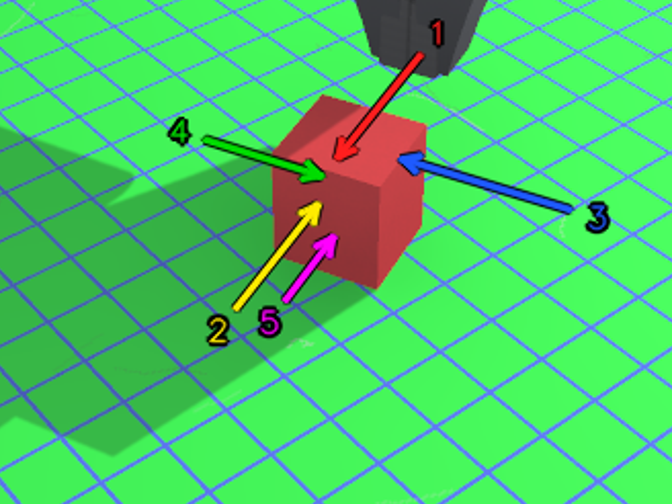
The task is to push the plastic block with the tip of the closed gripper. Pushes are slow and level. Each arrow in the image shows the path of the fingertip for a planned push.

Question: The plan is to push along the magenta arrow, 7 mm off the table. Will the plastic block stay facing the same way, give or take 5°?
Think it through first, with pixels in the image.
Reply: The push goes from (285, 299) to (333, 237).
In the image, it goes mostly up.
The center of mass is at (349, 190). Projected to the push's height, it's at (349, 214).
The push's line passes through the center of mass.
Pushing up, through the center of mass, slides it with almost no turn.
Answer: Yes
